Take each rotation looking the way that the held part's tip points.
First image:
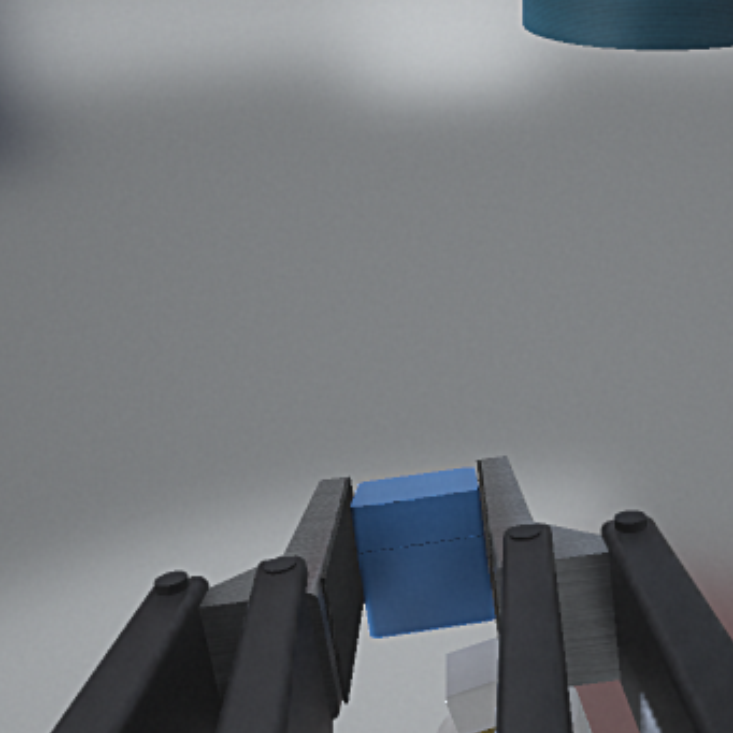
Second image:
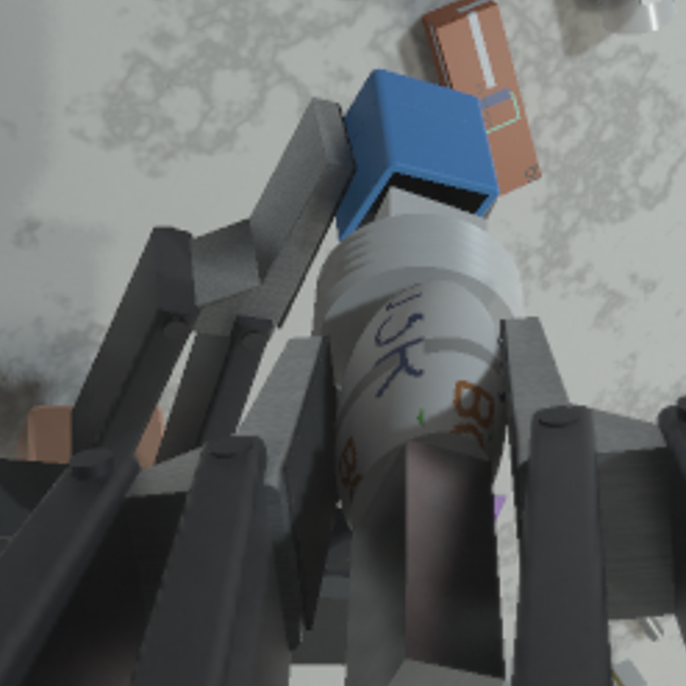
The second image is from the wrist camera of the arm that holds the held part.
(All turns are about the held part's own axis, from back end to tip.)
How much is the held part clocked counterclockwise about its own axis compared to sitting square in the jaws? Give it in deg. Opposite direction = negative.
-28

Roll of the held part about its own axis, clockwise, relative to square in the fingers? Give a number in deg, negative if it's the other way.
+28
